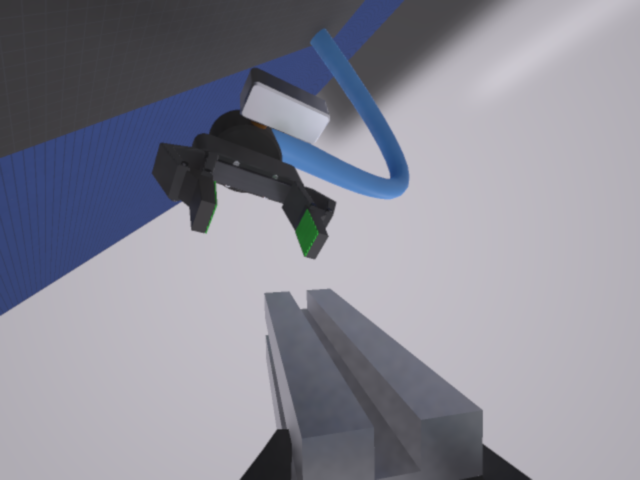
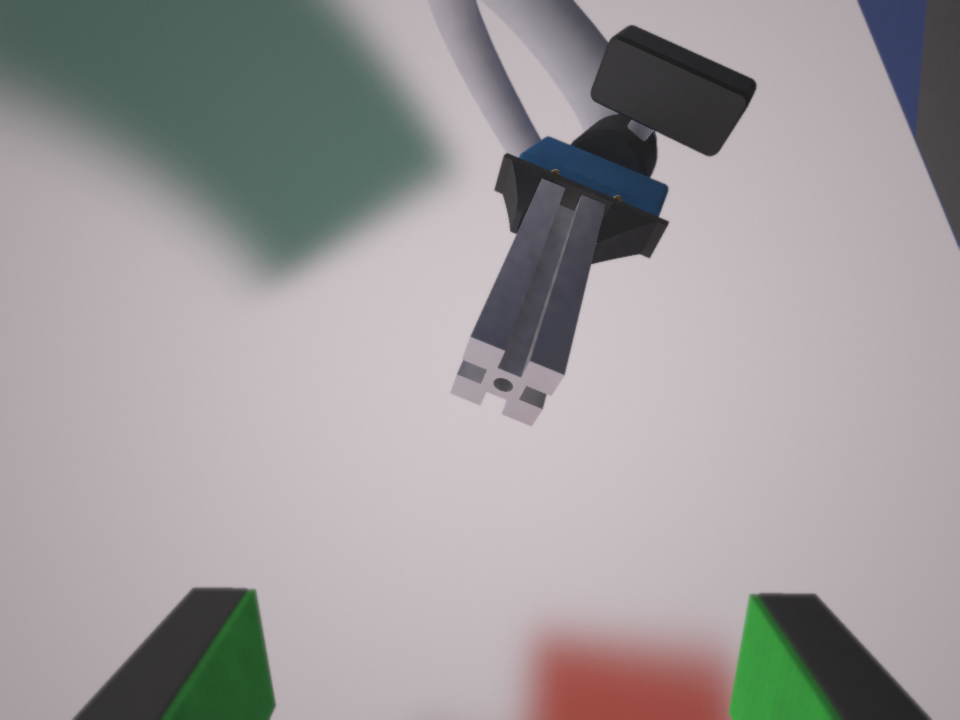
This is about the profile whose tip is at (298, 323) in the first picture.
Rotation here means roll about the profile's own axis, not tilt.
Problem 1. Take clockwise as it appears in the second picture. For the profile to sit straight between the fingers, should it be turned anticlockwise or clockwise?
Anticlockwise
